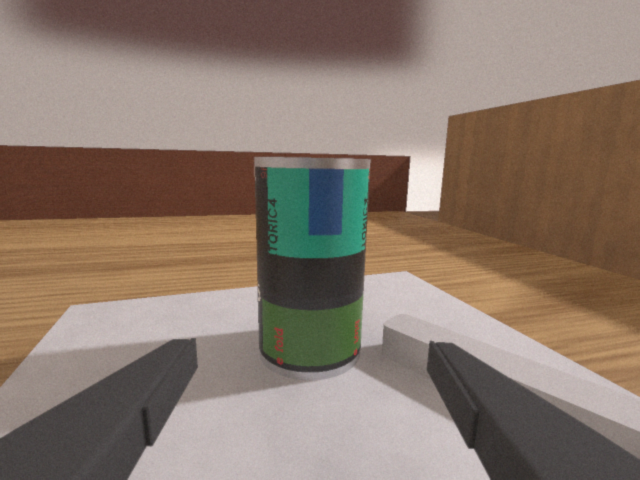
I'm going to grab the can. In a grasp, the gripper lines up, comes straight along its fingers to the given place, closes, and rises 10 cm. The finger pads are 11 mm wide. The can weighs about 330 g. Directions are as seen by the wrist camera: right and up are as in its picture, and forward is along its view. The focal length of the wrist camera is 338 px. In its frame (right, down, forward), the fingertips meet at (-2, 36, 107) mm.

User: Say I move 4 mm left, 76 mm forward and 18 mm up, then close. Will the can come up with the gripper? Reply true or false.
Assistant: false

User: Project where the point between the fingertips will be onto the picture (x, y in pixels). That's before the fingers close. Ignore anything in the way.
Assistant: (308, 272)

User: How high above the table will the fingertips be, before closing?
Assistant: 62 mm

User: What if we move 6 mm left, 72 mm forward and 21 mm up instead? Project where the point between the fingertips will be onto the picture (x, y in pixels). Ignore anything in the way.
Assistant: (304, 267)

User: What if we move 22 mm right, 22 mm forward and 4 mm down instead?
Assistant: (370, 344)

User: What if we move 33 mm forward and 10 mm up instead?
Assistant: (314, 302)

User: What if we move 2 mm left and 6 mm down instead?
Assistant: (307, 373)
